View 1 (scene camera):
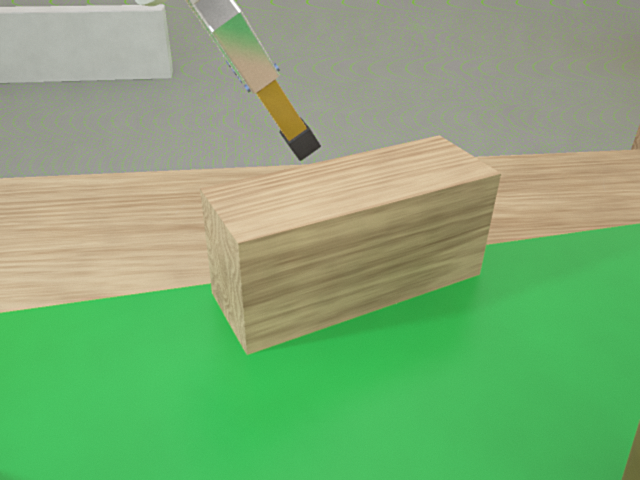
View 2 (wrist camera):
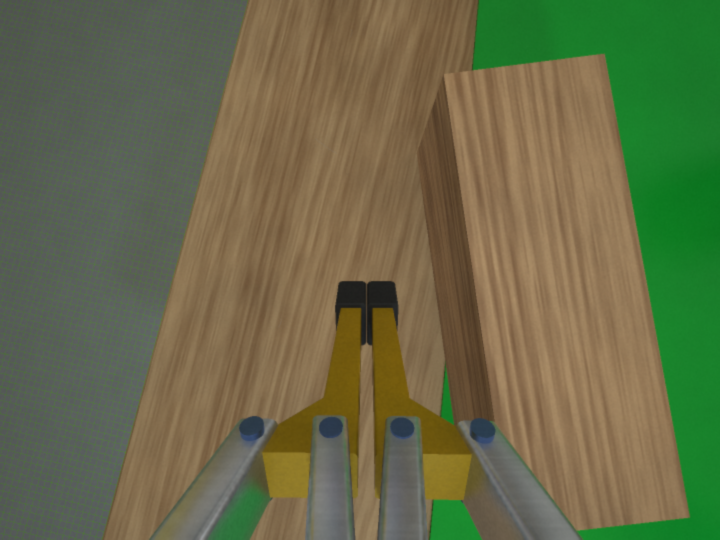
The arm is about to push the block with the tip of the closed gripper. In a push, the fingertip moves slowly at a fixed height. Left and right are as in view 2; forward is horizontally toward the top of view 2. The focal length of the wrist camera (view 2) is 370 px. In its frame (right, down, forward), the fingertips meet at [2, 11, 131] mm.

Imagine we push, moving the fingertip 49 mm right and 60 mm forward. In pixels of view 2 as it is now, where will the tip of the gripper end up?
[501, 135]

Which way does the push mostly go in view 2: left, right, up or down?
up

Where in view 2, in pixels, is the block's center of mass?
[517, 287]

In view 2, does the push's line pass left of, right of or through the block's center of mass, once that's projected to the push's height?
Left of it

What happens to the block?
It slides, and turns clockwise by about 20° (seen from above).

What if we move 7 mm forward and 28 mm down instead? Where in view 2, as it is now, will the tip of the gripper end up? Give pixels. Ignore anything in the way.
[366, 283]
